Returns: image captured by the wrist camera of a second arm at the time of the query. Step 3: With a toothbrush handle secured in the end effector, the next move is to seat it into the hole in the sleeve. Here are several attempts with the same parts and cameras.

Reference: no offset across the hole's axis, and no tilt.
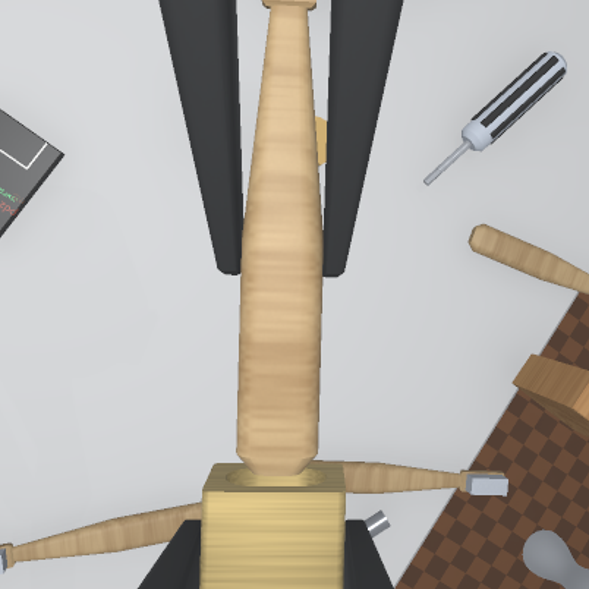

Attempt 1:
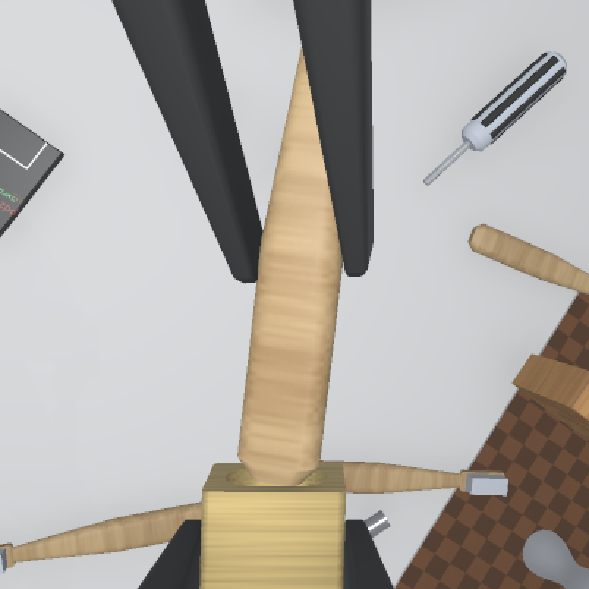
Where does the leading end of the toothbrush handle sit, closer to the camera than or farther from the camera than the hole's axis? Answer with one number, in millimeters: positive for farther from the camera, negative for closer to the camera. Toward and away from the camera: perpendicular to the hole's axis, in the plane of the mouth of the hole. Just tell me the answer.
-4
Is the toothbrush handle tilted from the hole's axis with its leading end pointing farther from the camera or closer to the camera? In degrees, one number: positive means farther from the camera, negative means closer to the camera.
3
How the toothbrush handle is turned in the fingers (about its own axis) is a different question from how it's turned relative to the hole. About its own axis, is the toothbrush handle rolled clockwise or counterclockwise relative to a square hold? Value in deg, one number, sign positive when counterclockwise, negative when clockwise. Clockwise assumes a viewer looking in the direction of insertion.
0
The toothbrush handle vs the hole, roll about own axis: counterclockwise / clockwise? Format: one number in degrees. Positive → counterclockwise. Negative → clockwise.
-14

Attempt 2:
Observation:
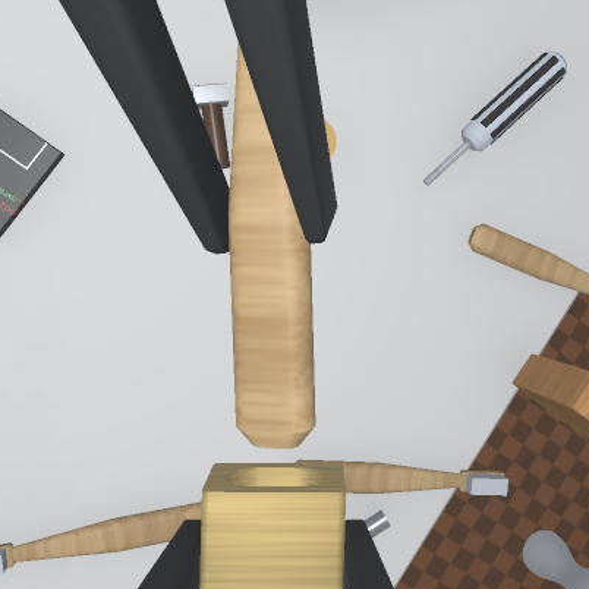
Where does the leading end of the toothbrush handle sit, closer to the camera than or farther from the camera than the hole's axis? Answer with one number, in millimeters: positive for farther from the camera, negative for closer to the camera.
0
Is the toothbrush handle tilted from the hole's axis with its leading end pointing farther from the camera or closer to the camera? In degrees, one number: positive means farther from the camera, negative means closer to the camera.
5
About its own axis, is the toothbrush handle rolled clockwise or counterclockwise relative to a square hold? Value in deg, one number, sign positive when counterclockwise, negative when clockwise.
0
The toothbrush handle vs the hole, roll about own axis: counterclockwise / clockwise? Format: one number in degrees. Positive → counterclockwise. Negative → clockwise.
-19

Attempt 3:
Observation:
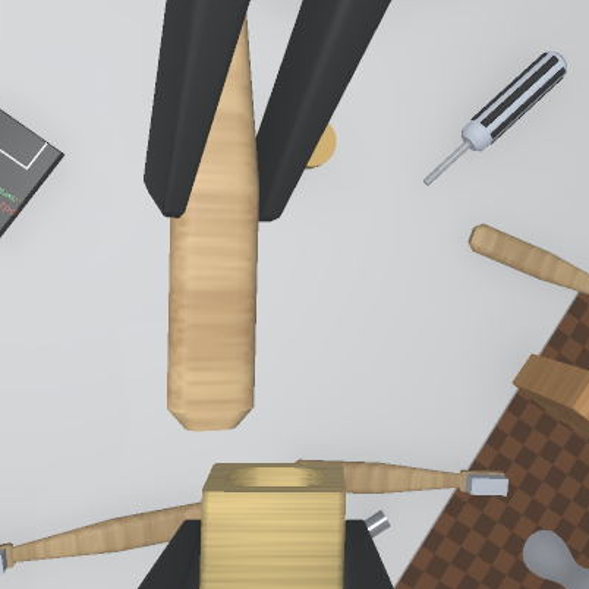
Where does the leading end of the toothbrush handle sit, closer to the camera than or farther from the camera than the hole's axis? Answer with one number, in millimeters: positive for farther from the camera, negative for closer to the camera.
-6
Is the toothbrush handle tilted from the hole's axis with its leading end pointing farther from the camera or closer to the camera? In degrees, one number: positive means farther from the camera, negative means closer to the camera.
2
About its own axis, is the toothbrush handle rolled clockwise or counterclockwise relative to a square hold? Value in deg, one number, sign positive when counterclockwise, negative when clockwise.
-23
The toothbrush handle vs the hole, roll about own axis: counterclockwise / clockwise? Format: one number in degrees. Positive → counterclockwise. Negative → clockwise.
12
